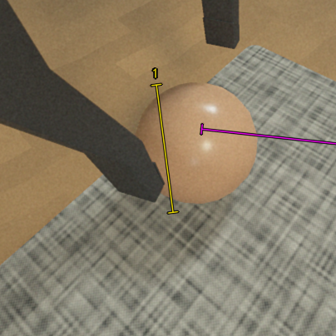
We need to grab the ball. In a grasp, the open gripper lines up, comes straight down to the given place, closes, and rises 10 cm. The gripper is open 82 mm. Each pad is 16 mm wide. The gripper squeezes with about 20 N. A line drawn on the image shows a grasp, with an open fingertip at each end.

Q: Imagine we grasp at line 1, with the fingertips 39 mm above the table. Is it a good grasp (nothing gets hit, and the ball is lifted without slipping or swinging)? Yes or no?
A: Yes
